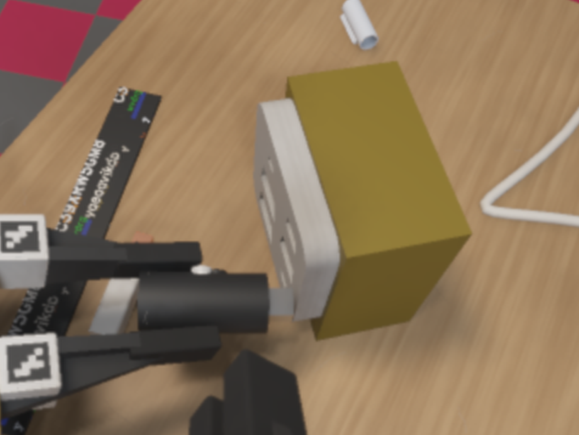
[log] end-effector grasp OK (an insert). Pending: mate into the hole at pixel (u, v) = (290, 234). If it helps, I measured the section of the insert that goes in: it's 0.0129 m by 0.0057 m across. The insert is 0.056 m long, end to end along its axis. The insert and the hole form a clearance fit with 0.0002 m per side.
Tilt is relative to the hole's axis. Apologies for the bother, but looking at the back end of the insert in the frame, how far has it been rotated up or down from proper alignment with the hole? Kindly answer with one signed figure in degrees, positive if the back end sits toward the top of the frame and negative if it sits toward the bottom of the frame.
+12°
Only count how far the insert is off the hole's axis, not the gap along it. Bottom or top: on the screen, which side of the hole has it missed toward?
bottom
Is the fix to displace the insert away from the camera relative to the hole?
No
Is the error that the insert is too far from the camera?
Yes
